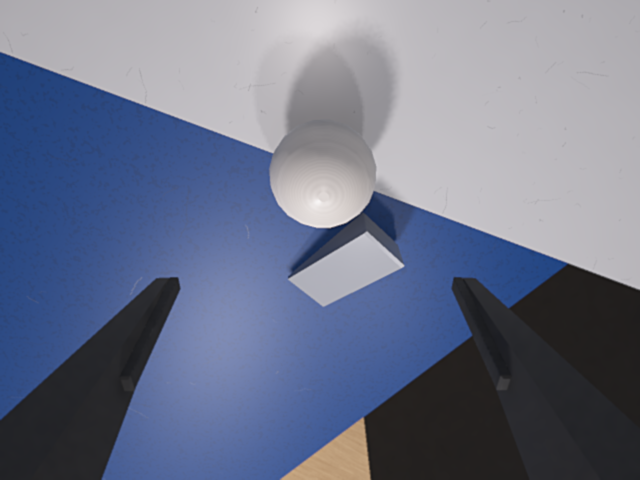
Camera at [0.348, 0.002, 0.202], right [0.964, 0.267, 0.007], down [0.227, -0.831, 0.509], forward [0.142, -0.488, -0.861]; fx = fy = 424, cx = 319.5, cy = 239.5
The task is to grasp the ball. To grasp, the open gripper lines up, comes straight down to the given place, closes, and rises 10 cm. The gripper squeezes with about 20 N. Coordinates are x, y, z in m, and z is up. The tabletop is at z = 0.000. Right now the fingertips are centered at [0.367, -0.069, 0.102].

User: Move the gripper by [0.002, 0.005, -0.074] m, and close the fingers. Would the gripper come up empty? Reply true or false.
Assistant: false

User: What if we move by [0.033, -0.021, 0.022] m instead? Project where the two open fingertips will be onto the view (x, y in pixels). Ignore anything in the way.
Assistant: [270, 411] and [550, 411]

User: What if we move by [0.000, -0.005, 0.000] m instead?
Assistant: [178, 294] and [445, 294]
